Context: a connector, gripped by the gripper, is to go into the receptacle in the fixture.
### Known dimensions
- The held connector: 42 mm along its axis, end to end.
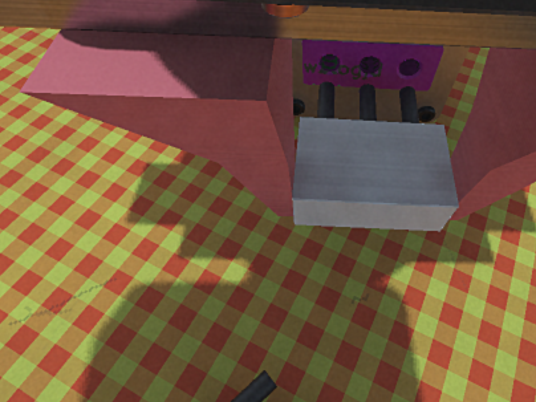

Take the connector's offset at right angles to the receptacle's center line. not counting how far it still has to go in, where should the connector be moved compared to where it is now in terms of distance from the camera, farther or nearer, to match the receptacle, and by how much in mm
nearer, 3.2 mm
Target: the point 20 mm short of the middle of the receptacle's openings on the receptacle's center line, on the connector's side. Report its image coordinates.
(372, 116)
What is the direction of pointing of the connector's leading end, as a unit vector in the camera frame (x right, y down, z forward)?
[0.03, -0.85, 0.52]
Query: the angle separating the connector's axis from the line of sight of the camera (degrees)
43°
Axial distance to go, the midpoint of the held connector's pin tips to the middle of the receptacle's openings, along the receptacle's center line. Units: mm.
6.3 mm
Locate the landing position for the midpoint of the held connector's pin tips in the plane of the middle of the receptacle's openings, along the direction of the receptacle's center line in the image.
(366, 75)
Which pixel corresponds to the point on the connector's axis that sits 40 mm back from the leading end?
(371, 208)
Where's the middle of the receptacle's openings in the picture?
(369, 66)
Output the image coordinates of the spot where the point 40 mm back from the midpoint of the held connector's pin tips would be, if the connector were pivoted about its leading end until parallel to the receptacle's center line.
(371, 207)
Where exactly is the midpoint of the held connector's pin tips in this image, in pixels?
(367, 90)
